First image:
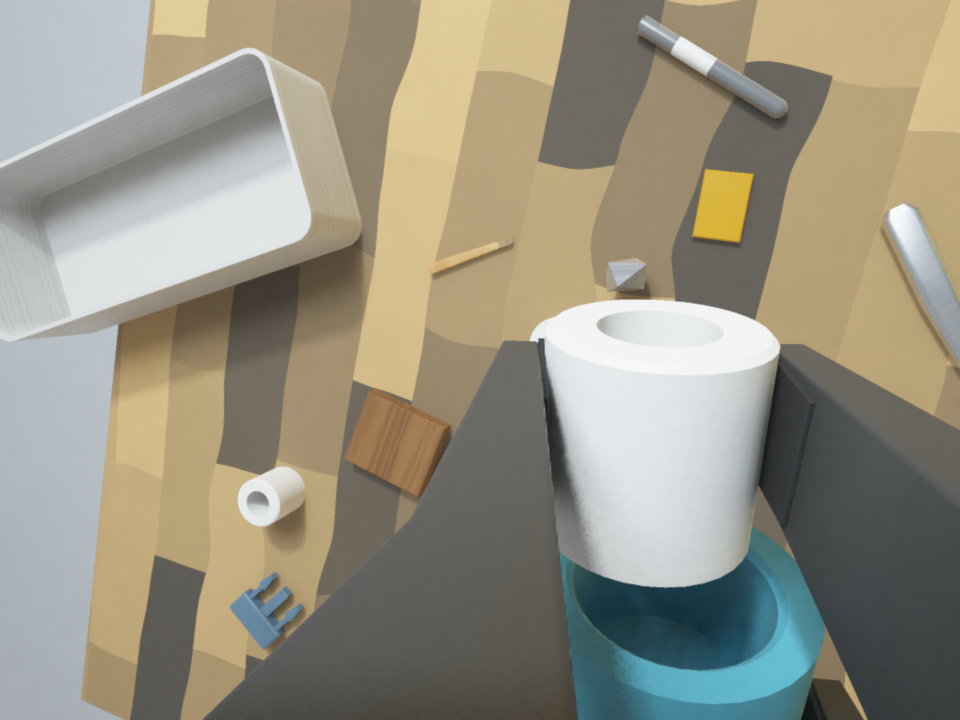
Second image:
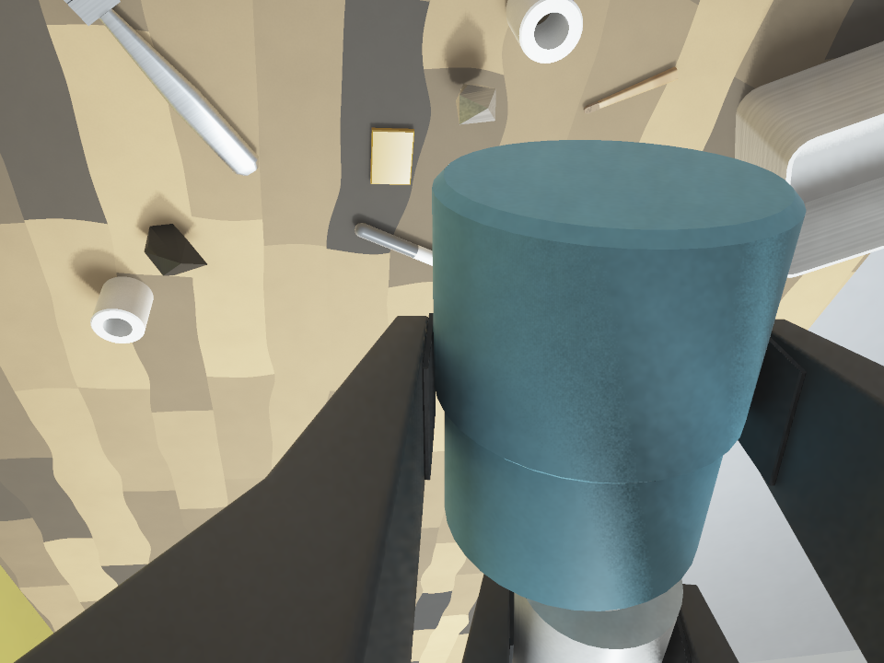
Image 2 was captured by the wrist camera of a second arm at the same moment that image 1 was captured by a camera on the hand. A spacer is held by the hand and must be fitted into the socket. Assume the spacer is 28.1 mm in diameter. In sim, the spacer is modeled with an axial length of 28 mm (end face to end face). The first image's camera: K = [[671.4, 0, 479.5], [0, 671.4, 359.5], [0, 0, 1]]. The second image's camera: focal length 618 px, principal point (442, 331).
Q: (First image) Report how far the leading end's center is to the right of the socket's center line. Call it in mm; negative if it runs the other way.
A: -5

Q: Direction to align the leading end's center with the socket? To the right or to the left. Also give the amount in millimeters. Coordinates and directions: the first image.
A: 5 mm right

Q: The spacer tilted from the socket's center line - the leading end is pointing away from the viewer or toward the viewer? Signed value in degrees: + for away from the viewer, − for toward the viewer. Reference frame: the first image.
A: -5

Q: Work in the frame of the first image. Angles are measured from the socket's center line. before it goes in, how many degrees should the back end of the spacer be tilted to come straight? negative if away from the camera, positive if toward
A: +5°

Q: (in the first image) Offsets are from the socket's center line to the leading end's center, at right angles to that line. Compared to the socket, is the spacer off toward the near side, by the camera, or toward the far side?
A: Toward the near side, 4 mm.

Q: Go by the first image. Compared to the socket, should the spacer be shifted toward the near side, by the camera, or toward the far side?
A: Toward the far side, 4 mm.

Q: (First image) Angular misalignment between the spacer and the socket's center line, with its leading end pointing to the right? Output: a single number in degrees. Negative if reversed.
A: 1
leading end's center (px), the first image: (641, 520)
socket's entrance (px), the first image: (672, 581)
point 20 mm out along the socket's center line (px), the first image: (689, 469)
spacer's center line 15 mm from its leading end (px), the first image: (650, 422)
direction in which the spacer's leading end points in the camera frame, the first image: [0.01, 0.94, 0.34]
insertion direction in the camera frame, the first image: [0.01, 0.90, 0.43]
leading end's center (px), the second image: (597, 569)
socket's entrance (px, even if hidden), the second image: (567, 503)
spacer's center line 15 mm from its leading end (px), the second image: (587, 619)
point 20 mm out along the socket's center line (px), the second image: (557, 584)
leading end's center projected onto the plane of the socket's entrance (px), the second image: (606, 515)
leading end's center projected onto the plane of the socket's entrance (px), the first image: (633, 590)
